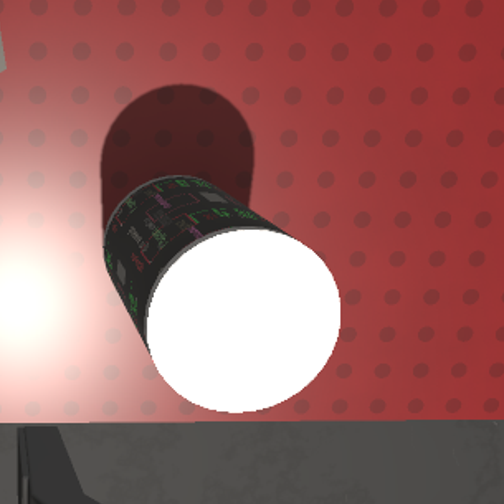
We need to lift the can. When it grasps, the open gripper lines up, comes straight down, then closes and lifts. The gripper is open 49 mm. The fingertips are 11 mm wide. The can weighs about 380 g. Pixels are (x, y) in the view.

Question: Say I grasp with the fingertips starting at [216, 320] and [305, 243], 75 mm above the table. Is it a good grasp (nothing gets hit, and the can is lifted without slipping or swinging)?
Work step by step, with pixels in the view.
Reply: Way in: a finger hits the can at [251, 362].
Answer: No
